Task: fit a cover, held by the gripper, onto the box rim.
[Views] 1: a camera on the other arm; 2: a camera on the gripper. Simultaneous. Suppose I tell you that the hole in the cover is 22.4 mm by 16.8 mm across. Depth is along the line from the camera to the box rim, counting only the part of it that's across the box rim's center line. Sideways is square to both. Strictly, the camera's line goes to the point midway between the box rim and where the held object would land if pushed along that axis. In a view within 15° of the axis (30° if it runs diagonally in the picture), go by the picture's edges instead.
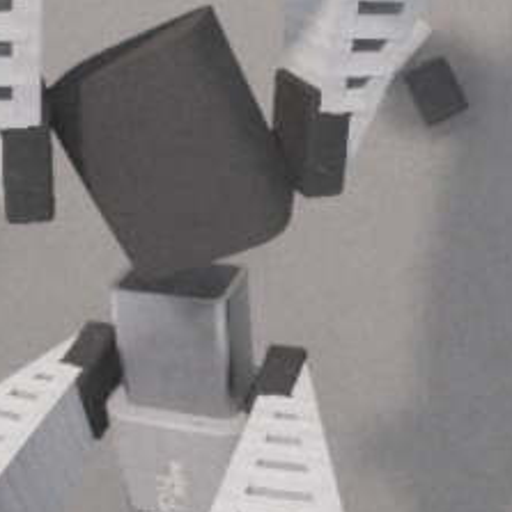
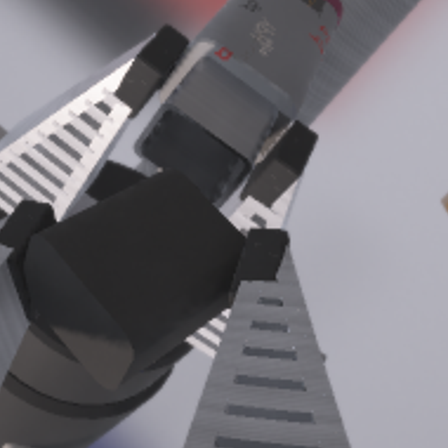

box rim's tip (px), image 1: (179, 277)
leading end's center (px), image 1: (219, 229)
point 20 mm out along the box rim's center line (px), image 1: (170, 160)
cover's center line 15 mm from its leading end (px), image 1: (172, 143)
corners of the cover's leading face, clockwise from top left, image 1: (163, 222), (299, 173), (289, 236), (134, 289)
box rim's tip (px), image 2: (191, 157)
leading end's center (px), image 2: (199, 237)
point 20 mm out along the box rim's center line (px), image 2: (152, 217)
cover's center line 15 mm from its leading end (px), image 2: (139, 274)
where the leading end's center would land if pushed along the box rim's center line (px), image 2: (217, 203)
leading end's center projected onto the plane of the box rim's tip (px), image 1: (223, 297)
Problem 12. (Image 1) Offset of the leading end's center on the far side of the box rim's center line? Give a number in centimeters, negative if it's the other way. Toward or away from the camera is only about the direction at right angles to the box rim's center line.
-0.8
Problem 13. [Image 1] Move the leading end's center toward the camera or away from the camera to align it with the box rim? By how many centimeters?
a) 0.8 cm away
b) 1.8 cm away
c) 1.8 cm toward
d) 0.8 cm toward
a
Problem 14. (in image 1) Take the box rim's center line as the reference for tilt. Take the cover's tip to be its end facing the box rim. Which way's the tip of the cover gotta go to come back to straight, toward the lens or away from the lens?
Toward
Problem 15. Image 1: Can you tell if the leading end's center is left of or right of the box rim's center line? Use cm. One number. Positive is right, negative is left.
+0.7
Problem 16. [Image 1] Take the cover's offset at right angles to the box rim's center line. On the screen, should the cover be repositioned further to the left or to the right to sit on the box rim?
It should be repositioned further to the left.
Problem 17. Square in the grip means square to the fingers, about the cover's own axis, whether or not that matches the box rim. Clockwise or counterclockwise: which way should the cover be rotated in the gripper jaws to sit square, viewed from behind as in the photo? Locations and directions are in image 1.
Counterclockwise
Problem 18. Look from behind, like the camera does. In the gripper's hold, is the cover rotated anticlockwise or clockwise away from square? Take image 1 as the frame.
It's rotated clockwise by 31 degrees.
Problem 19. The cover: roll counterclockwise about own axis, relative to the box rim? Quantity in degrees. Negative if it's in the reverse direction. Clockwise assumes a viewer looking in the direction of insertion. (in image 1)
+6
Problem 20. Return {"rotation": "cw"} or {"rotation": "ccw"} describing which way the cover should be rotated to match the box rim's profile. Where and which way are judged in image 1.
{"rotation": "cw"}
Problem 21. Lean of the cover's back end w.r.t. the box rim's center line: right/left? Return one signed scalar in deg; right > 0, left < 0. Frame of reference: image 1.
-24
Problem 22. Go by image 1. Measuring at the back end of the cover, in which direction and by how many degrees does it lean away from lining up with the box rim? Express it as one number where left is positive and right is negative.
+24°
